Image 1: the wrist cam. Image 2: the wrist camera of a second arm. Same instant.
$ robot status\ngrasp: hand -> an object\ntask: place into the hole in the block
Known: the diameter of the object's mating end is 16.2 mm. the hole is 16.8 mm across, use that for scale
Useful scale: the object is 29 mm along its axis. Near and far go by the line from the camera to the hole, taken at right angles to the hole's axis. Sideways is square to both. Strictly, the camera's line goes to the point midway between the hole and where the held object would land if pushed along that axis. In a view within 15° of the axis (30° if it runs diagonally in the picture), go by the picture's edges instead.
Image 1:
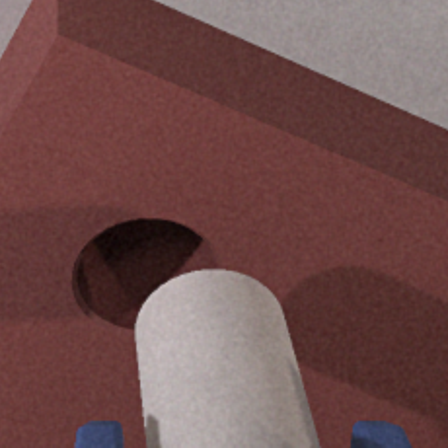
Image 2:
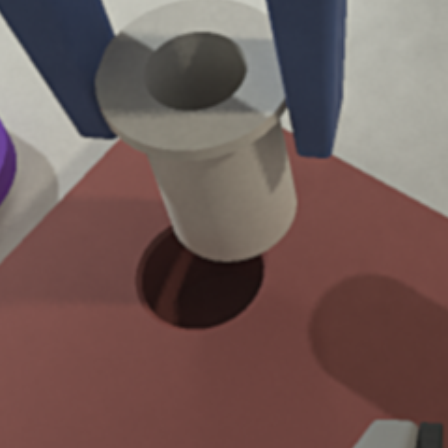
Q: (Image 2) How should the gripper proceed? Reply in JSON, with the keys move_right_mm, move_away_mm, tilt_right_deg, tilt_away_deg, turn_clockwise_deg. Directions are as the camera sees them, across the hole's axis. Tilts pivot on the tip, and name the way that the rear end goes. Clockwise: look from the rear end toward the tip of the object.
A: {"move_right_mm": -6.7, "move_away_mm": -0.6, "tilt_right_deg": -1, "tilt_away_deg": -1, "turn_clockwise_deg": 0}
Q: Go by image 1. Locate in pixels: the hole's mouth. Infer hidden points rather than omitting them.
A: (147, 279)
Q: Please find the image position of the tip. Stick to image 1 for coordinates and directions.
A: (209, 330)
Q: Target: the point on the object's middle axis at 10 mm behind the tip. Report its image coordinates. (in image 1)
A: (223, 400)
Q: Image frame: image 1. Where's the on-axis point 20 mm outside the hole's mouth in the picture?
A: (163, 413)
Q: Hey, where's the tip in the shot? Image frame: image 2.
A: (234, 207)
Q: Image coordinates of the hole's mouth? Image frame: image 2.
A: (202, 271)
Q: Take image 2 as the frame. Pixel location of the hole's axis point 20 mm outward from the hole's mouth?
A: (173, 197)
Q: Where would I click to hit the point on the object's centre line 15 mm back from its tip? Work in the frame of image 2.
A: (215, 141)
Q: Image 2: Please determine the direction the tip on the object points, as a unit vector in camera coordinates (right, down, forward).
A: [-0.04, 0.59, 0.81]
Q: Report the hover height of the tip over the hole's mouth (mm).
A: 12.2
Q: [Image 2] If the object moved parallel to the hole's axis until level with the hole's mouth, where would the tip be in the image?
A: (248, 251)
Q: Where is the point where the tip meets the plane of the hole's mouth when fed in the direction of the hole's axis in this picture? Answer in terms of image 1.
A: (196, 254)
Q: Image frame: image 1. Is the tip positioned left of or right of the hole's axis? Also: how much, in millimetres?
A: 6.1 mm right
